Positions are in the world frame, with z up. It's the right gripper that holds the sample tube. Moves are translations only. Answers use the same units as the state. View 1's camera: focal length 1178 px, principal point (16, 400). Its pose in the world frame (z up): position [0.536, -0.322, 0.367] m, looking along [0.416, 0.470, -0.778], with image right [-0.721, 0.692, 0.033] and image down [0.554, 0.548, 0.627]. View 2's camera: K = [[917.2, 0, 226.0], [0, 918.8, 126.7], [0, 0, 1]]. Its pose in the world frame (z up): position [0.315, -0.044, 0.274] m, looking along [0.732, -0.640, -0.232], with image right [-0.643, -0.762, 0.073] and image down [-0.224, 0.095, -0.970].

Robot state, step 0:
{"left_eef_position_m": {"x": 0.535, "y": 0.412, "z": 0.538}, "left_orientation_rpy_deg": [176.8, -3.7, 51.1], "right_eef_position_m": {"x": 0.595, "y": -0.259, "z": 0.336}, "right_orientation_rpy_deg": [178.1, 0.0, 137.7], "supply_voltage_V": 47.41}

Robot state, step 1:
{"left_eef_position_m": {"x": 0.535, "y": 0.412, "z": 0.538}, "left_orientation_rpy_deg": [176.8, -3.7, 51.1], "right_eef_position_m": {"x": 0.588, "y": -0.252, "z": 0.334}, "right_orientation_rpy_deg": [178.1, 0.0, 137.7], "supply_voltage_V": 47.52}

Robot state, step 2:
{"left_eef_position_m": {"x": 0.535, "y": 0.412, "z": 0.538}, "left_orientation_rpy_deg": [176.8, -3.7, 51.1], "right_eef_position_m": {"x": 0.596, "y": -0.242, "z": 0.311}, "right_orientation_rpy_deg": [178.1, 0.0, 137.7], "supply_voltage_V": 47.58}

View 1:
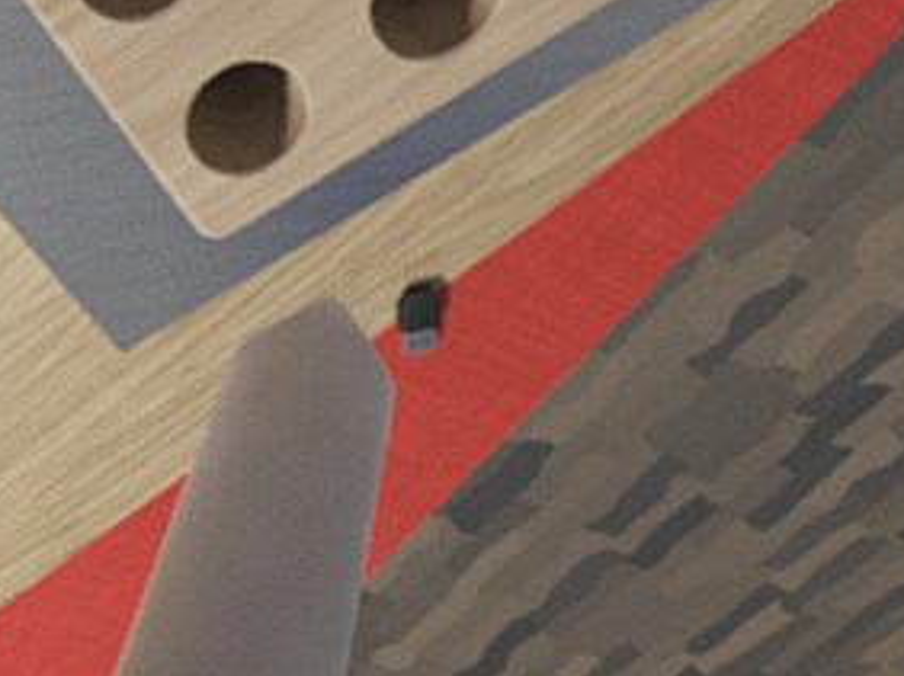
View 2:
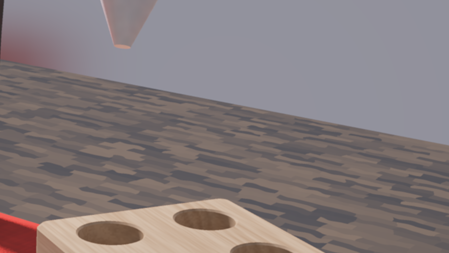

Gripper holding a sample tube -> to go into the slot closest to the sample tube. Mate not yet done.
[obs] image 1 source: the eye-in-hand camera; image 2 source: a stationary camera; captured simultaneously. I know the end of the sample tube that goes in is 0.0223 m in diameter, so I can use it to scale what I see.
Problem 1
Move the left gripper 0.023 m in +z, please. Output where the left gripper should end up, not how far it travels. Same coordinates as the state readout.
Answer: {"x": 0.535, "y": 0.412, "z": 0.561}
